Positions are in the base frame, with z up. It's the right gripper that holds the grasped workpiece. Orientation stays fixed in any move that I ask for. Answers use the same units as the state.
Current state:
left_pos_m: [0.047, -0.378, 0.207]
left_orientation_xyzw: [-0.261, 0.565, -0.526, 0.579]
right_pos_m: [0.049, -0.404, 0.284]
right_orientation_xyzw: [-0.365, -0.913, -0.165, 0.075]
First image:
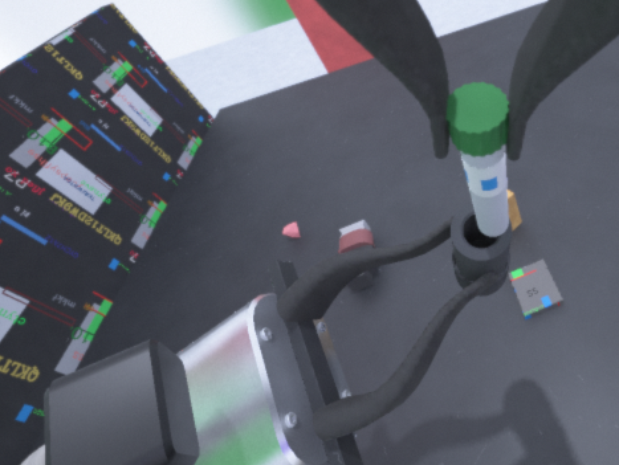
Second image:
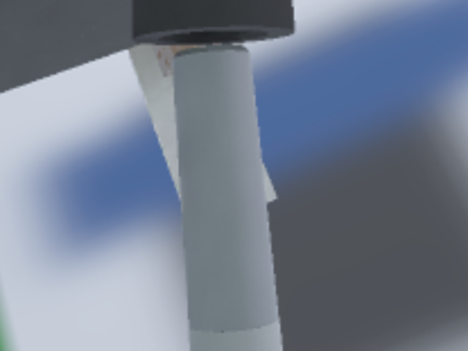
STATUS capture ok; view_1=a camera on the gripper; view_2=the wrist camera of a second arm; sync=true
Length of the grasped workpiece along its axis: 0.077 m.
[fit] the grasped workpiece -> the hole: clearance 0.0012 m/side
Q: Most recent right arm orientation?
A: [-0.365, -0.913, -0.165, 0.075]
